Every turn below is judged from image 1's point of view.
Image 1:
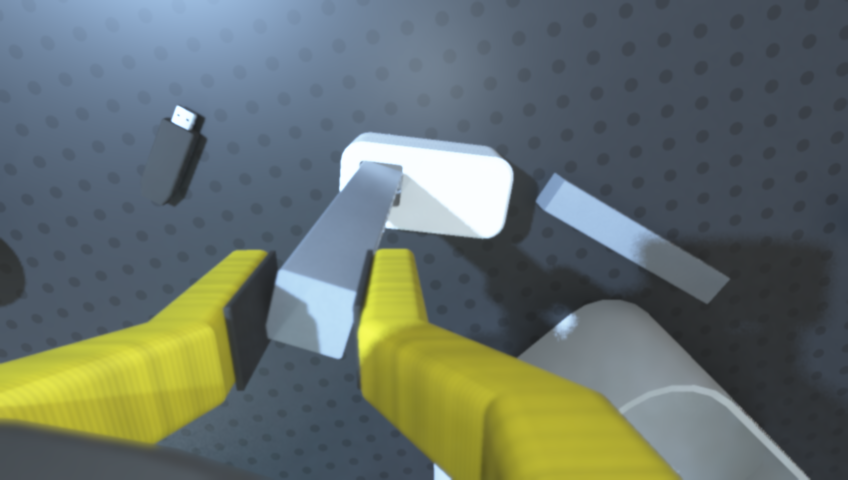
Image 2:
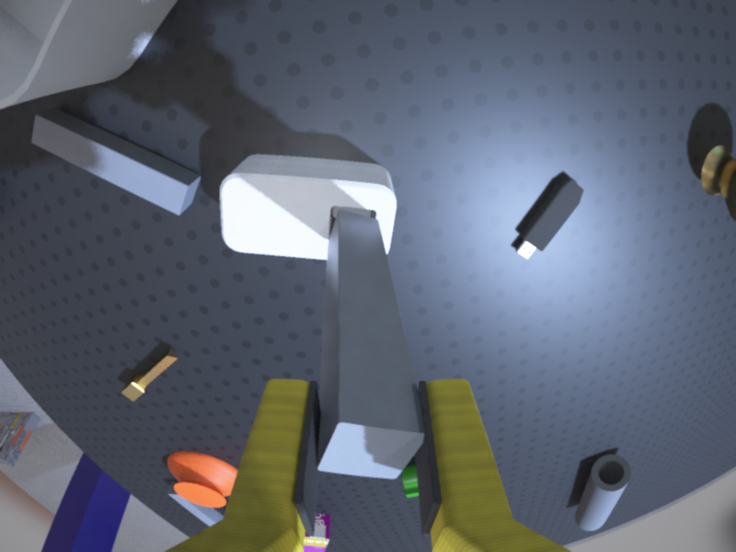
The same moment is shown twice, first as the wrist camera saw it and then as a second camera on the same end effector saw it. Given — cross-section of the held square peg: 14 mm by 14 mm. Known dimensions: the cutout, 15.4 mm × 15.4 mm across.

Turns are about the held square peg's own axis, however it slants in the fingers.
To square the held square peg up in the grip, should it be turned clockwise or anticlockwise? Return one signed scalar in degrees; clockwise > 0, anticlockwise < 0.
-18

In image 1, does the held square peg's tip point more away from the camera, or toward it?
away
